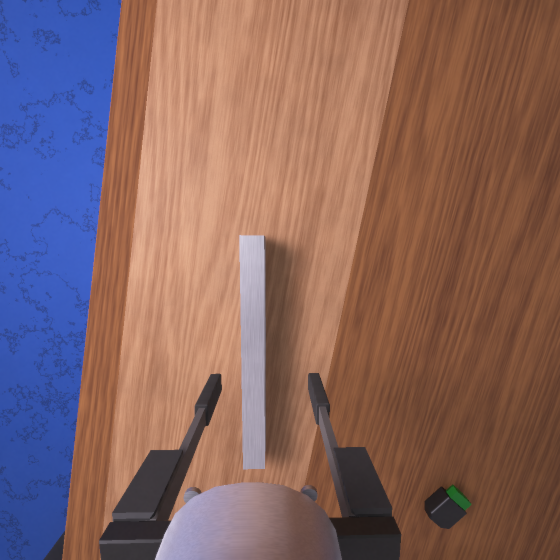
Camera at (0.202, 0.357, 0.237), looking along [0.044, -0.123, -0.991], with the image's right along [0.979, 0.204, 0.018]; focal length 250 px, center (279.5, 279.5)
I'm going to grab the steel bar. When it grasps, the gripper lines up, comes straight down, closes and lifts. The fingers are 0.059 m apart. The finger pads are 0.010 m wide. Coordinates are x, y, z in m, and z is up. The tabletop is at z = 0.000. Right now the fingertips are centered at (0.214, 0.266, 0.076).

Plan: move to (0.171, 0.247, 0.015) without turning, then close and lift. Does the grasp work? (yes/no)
no

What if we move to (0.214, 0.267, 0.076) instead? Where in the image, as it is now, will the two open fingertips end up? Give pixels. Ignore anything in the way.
(222, 380) and (308, 379)

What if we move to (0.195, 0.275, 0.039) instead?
(211, 344) and (282, 343)

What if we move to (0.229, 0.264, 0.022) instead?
(250, 355) and (316, 355)

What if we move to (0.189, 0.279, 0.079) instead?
(187, 359) and (276, 358)

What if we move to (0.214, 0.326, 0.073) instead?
(238, 297) and (326, 296)

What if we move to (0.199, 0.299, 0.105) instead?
(194, 351) and (301, 350)

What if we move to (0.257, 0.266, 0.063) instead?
(283, 383) and (363, 383)

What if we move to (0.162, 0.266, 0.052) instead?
(161, 353) and (238, 352)
